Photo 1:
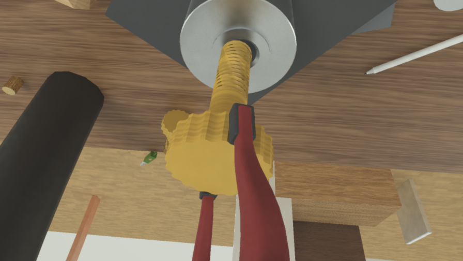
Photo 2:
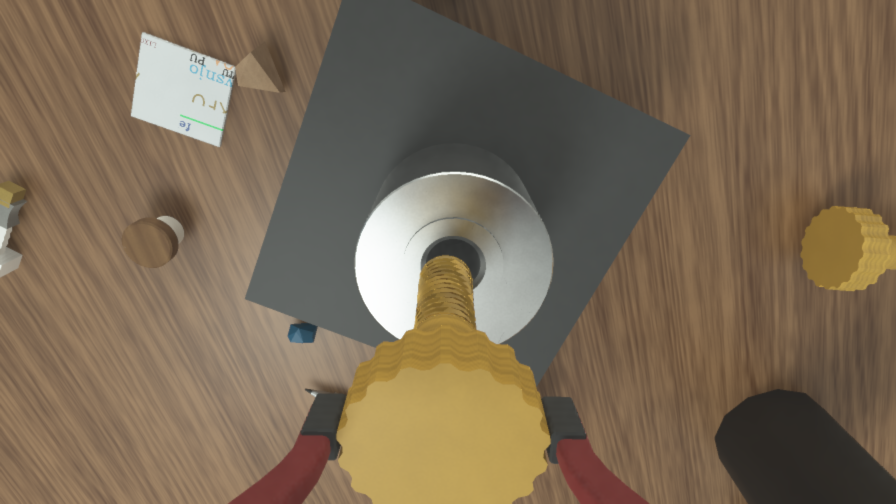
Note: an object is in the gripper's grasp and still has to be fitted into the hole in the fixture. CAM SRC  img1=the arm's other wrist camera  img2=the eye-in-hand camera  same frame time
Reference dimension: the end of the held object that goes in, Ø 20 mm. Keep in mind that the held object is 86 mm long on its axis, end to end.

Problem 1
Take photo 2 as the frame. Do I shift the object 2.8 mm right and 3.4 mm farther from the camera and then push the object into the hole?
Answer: No. That move goes the wrong way. Move the object 2.8 mm right and 3.4 mm closer to the camera. Then slide it straight in.
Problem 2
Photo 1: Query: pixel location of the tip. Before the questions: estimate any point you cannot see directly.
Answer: (236, 53)
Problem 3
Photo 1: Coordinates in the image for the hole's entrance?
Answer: (240, 55)
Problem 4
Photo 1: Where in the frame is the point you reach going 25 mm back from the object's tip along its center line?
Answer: (232, 79)
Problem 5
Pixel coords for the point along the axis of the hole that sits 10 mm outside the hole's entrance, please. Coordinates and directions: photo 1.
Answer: (239, 65)
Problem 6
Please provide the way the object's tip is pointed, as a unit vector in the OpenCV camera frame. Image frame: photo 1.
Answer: [0.11, -0.79, 0.61]
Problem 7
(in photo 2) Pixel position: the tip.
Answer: (445, 278)
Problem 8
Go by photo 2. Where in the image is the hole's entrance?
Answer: (453, 266)
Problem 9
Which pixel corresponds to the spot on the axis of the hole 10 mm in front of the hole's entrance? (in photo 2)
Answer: (453, 277)
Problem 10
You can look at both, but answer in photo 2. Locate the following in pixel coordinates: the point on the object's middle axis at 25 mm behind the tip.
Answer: (445, 312)
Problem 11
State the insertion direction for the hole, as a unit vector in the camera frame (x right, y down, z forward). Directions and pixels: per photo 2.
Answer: [0.01, -0.38, 0.92]
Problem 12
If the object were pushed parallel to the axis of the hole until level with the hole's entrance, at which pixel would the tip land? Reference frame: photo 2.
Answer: (445, 274)
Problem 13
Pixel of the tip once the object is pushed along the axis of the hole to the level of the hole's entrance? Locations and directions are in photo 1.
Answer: (236, 50)
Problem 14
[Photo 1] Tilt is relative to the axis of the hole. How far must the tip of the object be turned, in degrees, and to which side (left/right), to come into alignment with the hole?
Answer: 2 degrees, left
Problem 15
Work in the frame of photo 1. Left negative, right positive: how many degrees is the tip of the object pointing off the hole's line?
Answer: 2°
